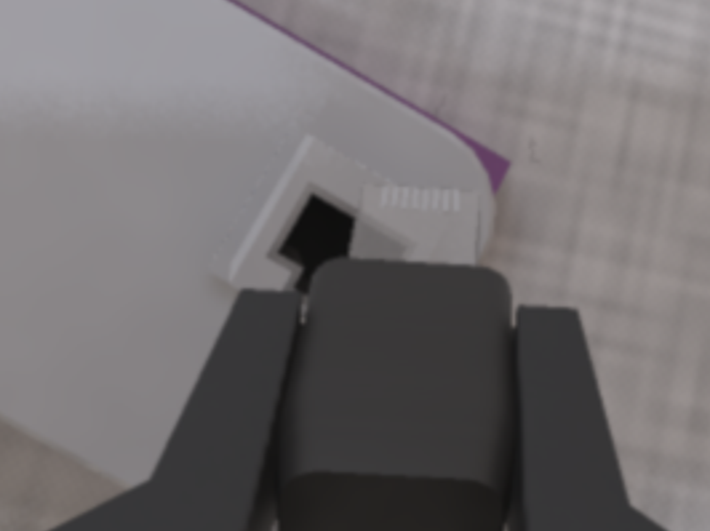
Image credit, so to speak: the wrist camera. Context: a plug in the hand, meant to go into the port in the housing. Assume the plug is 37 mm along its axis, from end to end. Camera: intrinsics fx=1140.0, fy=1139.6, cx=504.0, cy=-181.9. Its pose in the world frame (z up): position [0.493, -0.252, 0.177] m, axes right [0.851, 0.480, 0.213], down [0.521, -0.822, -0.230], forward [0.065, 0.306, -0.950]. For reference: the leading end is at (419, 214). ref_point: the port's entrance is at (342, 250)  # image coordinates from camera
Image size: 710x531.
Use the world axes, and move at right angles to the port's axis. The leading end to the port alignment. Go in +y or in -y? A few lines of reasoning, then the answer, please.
Move right ≈ -6.5 mm, along [0.87, 0.49, 0.00]
Move down in the image ≈ 4.7 mm, along [0.49, -0.87, 0.00]
y: -6.5 × 0.49 + 4.7 × -0.87 = -7.3 mm
Answer: -y
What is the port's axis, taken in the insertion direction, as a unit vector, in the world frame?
[0.00, 0.00, -1.00]
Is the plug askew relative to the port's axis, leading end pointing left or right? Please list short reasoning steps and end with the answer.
Leading end at (419, 214)
30 mm back along its center line: (397, 454)
If it were straight, that would be at (476, 254)
The difference has a component of 68.3 px left
At about 13.3 px/mm, that's 68.3 / 13.3 = 5.1 mm
Its back end leans asin(5.1 / 30) = 10° that way, so its leading end points right
Answer: Right
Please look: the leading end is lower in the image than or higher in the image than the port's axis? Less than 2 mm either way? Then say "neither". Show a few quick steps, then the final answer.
Leading end at (419, 214), port at (342, 250)
Gap along the axis ≈ 12.4 mm
Pushed straight in, it lands at (403, 203)
Its miss has a component of 45.4 px up in the image
Scale that way ≈ 9.69 px/mm
Offset = 45.4 / 9.69 = 4.7 mm
Answer: Higher
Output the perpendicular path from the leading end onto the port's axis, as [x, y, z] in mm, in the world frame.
[-3.4, -7.3, 0.0]
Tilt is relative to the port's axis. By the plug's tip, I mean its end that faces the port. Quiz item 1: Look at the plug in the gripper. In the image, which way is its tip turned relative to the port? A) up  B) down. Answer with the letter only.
A
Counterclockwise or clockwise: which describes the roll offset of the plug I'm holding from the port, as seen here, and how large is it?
Counterclockwise, 28°.
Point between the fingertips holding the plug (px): (405, 360)
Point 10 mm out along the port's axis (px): (350, 263)
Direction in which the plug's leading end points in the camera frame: [-0.02, -0.26, 0.97]
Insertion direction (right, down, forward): [-0.21, 0.23, 0.95]
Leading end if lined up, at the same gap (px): (352, 266)
